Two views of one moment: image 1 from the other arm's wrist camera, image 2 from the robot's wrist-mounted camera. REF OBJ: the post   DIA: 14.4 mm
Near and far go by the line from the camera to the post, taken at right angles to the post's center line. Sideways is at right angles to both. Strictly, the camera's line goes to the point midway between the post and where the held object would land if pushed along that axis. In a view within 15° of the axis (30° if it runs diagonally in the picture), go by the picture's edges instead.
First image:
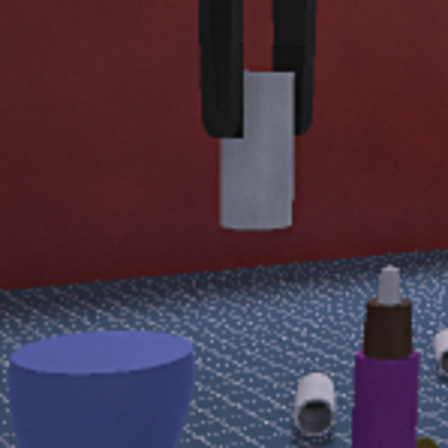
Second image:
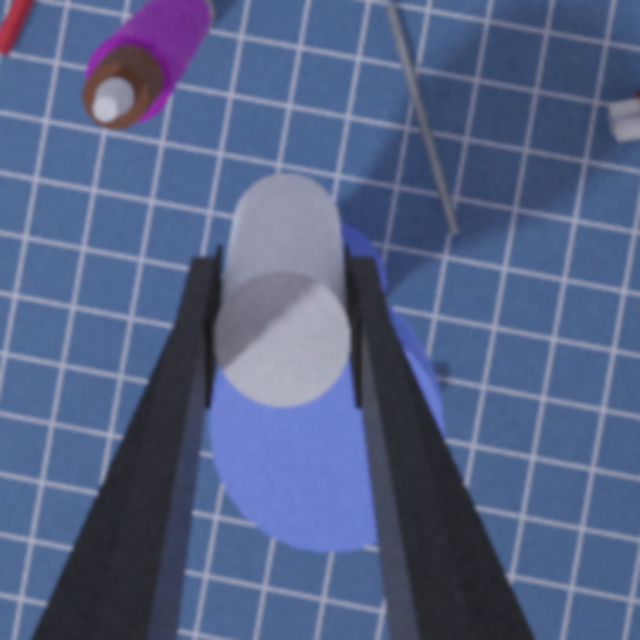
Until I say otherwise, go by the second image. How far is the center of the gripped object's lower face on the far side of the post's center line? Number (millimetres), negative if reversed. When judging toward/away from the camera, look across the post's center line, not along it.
+3.0
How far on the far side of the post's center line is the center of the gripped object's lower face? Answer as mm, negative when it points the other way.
+3.0
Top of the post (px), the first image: [390, 268]
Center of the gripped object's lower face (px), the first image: [256, 225]
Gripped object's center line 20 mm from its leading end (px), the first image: [257, 150]
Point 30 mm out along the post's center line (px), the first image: [394, 162]
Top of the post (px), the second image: [105, 109]
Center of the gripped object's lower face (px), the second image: [286, 225]
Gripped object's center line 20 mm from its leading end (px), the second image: [284, 274]
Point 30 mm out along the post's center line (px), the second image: [67, 157]
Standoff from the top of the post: 13.0 mm
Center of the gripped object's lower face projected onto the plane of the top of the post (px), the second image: [288, 200]
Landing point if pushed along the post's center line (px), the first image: [255, 274]
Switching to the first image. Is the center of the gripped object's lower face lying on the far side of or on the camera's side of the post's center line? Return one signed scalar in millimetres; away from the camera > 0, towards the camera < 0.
-10.1
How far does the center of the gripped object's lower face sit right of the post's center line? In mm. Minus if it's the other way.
-36.3
